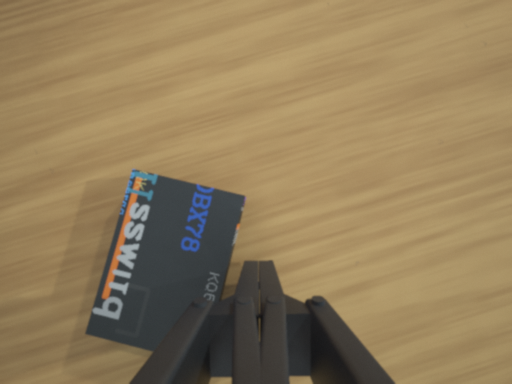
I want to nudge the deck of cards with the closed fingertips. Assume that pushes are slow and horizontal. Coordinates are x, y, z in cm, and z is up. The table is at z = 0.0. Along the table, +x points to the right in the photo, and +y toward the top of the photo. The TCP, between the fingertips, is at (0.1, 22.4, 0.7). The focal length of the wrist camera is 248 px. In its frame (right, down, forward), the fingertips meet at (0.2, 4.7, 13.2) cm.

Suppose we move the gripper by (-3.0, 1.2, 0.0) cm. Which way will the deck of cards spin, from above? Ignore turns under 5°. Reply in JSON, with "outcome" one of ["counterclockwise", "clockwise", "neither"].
{"outcome": "counterclockwise"}

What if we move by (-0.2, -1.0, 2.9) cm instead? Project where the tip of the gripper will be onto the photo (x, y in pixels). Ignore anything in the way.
(255, 324)
